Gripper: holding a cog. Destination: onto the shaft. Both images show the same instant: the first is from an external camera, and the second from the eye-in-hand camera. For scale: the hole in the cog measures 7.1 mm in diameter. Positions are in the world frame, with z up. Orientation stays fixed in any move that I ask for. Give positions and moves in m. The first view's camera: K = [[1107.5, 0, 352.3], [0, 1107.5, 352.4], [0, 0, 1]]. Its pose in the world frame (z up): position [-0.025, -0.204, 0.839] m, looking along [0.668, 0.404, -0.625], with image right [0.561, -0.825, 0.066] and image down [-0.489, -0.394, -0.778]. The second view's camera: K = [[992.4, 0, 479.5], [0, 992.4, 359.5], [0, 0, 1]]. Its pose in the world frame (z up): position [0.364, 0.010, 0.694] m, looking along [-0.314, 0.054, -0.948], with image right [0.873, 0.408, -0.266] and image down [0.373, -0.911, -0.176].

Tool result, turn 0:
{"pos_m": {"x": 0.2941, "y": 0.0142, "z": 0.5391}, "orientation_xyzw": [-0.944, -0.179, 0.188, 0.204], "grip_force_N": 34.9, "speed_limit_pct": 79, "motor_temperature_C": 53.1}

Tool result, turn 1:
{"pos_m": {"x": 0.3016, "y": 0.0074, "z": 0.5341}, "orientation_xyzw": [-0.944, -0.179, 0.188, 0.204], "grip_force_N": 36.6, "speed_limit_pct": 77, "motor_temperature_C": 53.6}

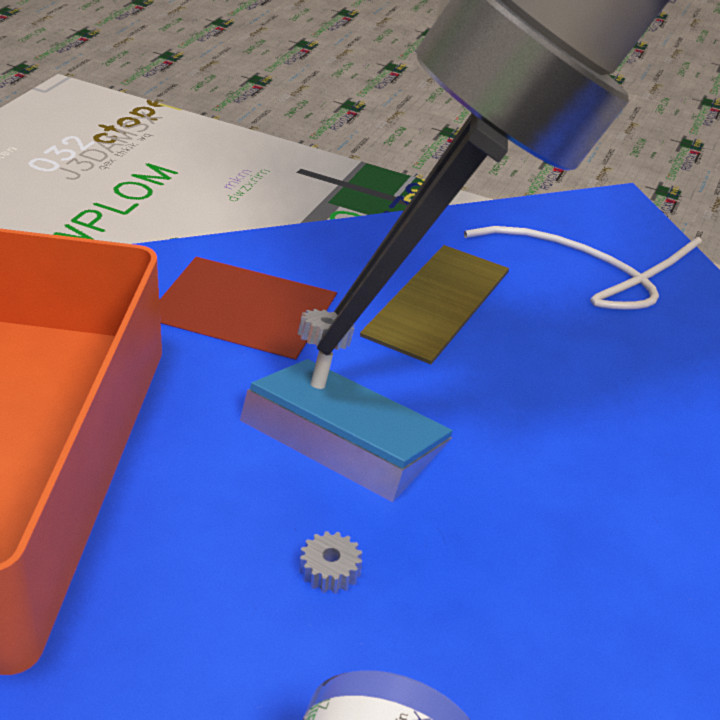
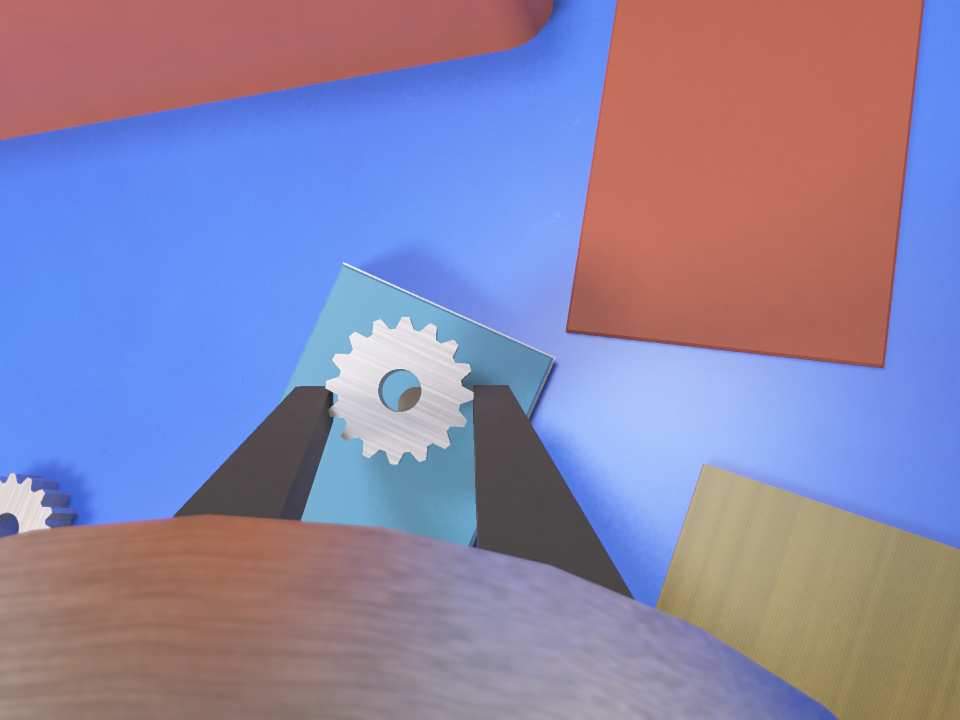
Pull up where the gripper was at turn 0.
{"x": 0.2941, "y": 0.0142, "z": 0.5391}

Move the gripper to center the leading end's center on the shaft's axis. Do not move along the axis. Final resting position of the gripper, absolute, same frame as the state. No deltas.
{"x": 0.3043, "y": 0.0060, "z": 0.5332}

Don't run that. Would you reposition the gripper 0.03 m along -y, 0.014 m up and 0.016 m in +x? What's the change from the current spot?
{"x": 0.0160, "y": -0.0300, "z": 0.0140}

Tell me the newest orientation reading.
[-0.944, -0.179, 0.188, 0.204]
